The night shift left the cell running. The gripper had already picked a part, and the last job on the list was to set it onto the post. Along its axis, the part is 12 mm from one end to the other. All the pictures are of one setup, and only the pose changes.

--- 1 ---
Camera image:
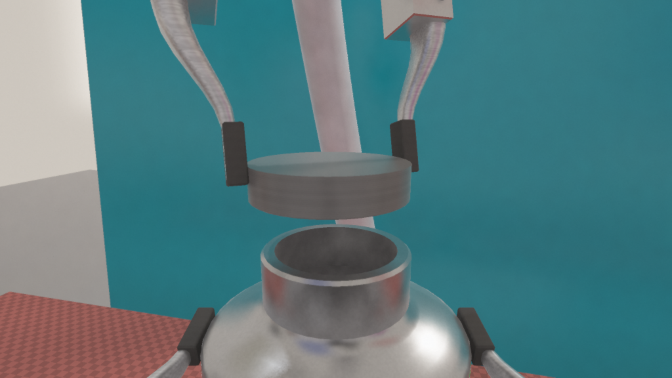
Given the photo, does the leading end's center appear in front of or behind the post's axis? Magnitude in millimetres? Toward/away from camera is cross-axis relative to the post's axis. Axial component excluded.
Behind, 6 mm

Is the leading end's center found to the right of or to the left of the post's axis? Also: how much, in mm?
Left, 2 mm

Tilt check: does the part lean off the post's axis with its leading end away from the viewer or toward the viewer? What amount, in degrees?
0°

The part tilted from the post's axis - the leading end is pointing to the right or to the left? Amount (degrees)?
0°

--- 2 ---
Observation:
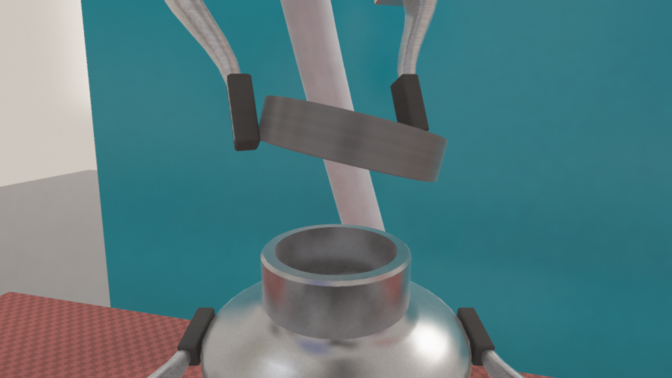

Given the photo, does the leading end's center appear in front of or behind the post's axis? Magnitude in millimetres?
In front, 6 mm

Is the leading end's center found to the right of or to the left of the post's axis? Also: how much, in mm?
Right, 3 mm

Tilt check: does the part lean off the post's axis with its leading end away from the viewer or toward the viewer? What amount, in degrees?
Toward, 5°

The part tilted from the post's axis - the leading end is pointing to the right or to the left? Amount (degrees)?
Left, 13°

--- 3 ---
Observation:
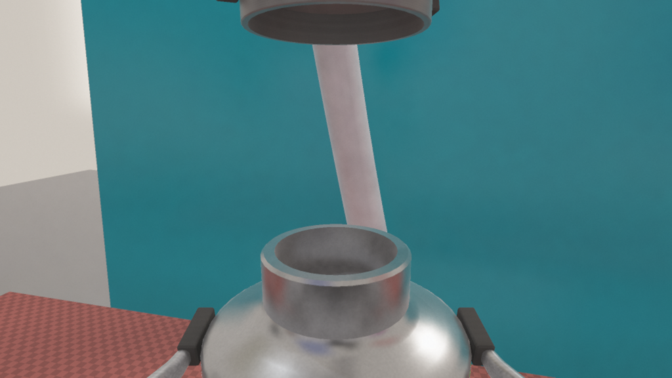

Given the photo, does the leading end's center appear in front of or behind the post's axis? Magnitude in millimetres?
0 mm

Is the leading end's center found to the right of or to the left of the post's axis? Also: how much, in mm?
0 mm

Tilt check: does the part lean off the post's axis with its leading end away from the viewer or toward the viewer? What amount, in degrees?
0°

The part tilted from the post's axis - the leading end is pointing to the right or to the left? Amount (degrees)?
0°

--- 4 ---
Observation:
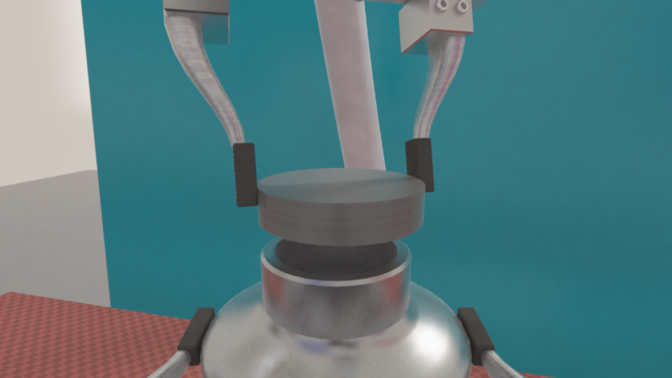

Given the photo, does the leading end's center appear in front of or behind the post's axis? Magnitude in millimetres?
Behind, 2 mm

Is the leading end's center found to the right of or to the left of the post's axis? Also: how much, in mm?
Right, 2 mm

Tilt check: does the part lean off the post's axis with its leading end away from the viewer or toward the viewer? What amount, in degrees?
0°

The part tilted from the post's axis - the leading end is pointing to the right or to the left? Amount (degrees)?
0°
